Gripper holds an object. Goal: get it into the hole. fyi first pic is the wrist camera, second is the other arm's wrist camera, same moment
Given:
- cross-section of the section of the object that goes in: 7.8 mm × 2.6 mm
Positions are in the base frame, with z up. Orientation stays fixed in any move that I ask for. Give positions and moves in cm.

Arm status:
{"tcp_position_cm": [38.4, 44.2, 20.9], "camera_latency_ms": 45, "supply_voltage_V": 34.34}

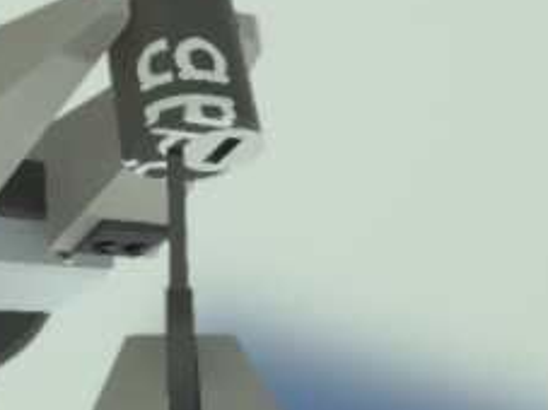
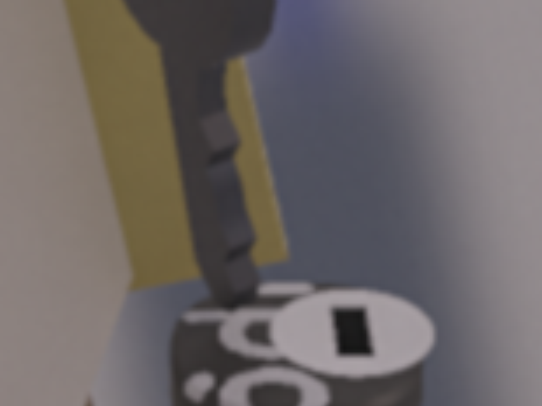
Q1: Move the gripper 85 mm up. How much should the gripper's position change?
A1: [0.0, 0.0, 8.5]
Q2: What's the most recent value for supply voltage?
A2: 34.34 V
